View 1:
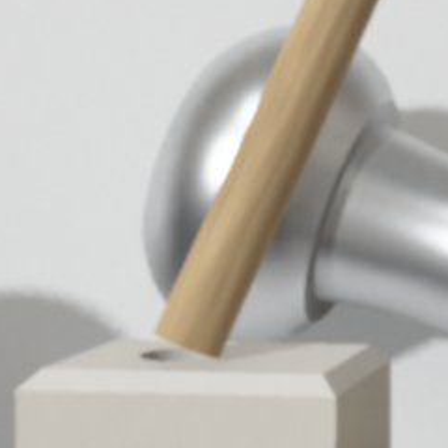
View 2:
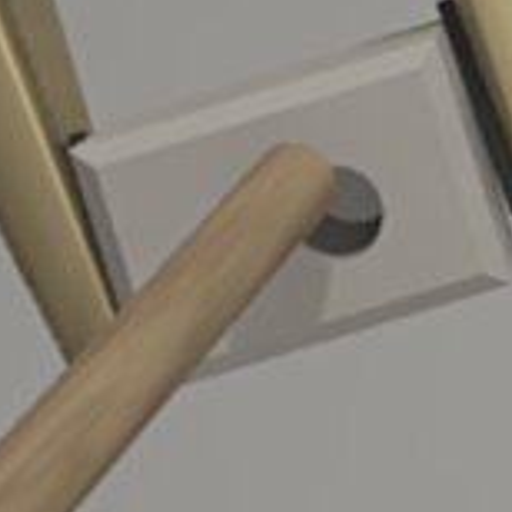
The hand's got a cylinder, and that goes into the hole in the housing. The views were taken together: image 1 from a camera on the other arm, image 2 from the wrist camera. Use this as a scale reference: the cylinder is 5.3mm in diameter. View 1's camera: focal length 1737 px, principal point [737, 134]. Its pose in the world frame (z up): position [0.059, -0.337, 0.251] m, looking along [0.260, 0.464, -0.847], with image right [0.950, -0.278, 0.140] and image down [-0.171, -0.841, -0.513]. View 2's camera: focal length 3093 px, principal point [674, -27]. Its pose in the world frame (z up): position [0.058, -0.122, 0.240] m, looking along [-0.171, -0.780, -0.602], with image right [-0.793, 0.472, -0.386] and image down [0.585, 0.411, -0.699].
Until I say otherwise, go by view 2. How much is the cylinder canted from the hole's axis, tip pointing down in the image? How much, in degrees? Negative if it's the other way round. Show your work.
Tip at [297, 181]
30 mm back along its center line: [96, 409]
If it were straight, that would be at [248, 250]
The difference has a component of 166.0 px down in the image
At about 18.83 px/mm, that's 166.0 / 18.83 = 8.8 mm
Its rear end leans asin(8.8 / 30) = 17° that way, so its tip points up in the image
Answer: -17
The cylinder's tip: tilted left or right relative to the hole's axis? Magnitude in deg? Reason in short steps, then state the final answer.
Tip at [297, 181]
30 mm back along its center line: [96, 409]
If it were straight, that would be at [248, 250]
The difference has a component of 159.9 px left
At about 19.08 px/mm, that's 159.9 / 19.08 = 8.4 mm
Its rear end leans asin(8.4 / 30) = 16° that way, so its tip points right
Answer: 16° right
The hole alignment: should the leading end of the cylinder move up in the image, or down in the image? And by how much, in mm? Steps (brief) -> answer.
Tip at [297, 181], hole at [335, 213]
Gap along the axis ≈ 1.2 mm
Pushed straight in, it lands at [298, 179]
Its miss has a component of 34.7 px up in the image
Scale that way ≈ 15.96 px/mm
Offset = 34.7 / 15.96 = 2.2 mm
Answer: 2.2 mm down
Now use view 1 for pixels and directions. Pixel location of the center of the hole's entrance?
[180, 354]
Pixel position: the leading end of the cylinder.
[186, 345]
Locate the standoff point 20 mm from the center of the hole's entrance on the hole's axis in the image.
[180, 99]
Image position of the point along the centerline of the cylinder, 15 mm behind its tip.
[267, 165]
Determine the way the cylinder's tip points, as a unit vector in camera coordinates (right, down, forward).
[-0.37, 0.92, -0.14]
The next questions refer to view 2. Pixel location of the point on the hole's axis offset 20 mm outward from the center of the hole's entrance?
[309, 260]
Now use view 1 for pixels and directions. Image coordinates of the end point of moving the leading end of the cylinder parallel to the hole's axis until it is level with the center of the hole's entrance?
[186, 360]
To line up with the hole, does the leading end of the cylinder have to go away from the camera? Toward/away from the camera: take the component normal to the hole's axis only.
Yes
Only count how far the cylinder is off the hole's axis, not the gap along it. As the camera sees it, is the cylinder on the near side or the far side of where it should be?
the near side
